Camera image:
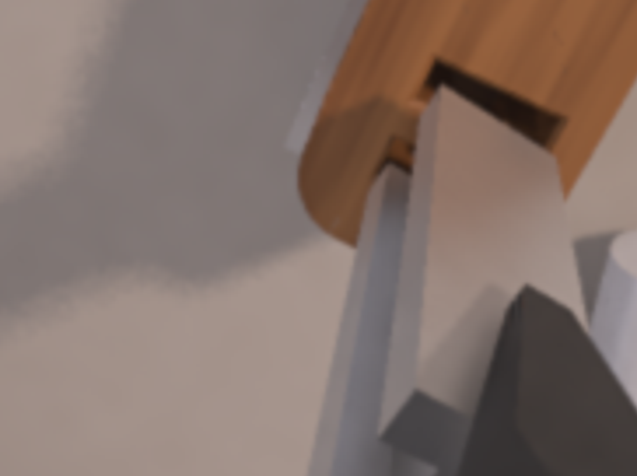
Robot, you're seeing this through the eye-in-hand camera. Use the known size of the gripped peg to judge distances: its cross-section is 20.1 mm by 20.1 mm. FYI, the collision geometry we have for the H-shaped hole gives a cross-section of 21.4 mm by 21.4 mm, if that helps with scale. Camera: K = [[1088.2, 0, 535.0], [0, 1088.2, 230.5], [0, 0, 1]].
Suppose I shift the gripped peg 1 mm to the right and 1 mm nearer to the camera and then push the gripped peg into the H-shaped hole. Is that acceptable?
No. Tilt the gripped peg's back end 2° further from the camera, pivoting on its tip. Twist it 7° anticlockwise, as seen from its back end. Then make that move, and slide it straight in.

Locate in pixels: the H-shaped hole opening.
(467, 150)

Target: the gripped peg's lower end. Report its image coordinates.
(462, 174)

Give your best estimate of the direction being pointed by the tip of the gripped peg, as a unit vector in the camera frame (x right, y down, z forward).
[-0.05, -0.43, 0.90]

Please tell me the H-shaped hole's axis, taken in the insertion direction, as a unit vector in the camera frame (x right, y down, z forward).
[-0.03, -0.46, 0.89]

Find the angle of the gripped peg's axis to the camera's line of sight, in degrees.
22°

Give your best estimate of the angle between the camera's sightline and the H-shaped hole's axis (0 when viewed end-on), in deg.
23°

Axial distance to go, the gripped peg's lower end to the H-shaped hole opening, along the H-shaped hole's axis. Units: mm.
8 mm

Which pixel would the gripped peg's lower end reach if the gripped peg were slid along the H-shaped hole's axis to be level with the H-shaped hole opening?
(463, 153)
